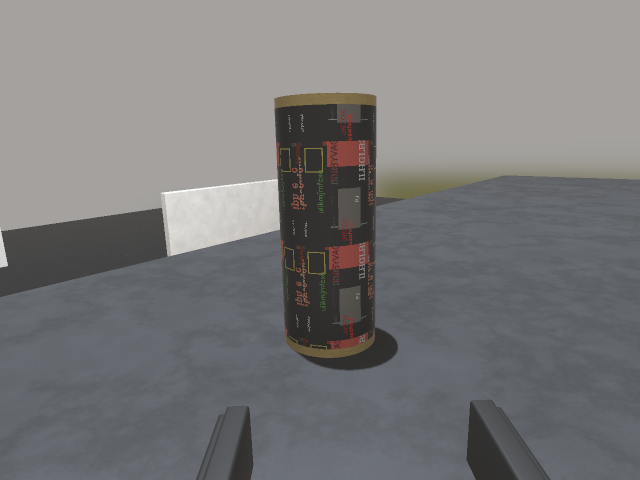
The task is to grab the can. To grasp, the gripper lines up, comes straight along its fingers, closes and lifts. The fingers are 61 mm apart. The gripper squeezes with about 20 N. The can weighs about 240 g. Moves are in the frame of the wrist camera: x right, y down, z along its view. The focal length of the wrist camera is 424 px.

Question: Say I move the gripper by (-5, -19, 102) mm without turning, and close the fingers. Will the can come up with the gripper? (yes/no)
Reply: no

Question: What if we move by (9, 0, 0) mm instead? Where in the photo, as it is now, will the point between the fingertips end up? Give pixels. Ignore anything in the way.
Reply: (393, 433)

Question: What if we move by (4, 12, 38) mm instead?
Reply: (360, 418)

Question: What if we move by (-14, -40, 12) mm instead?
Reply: (310, 288)

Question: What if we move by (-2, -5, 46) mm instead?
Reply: (342, 366)

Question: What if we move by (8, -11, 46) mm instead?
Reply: (367, 351)

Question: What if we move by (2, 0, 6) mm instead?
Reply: (364, 424)

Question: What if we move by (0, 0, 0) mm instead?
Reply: (359, 433)
